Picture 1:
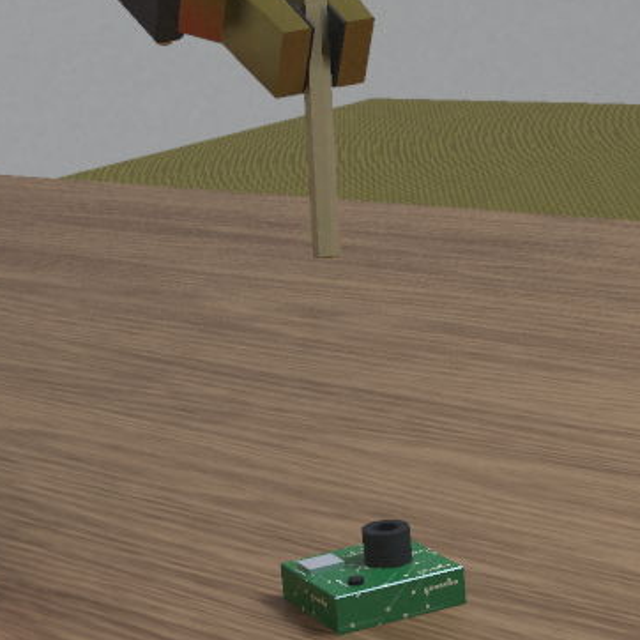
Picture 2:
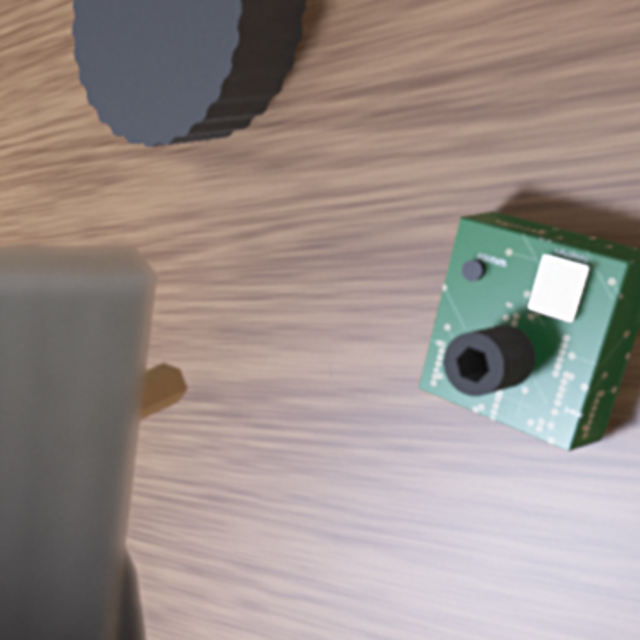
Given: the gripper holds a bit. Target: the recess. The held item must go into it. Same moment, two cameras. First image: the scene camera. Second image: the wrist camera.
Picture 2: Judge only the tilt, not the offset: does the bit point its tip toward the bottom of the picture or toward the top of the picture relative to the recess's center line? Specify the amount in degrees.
8.8° up

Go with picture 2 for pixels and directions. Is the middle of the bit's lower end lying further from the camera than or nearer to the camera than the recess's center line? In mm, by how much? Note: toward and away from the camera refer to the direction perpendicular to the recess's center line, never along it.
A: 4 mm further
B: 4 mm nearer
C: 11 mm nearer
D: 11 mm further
B

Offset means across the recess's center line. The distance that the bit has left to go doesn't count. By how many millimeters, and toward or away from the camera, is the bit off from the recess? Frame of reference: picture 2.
4 mm toward the camera.

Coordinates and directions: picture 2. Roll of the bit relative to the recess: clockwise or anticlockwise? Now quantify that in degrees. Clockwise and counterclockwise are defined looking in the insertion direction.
1.1° anticlockwise
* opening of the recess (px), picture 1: (385, 527)
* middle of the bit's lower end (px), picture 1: (326, 257)
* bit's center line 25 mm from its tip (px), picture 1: (321, 154)
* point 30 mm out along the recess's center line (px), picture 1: (375, 414)
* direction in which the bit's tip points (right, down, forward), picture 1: [0.07, 0.99, 0.13]
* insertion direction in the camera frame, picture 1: [0.13, 0.95, 0.27]
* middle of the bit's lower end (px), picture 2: (173, 381)
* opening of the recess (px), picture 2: (472, 364)
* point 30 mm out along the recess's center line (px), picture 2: (358, 393)
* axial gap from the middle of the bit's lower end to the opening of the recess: 72 mm
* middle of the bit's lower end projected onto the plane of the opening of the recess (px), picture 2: (478, 312)
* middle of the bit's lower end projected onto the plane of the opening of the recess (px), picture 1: (353, 537)
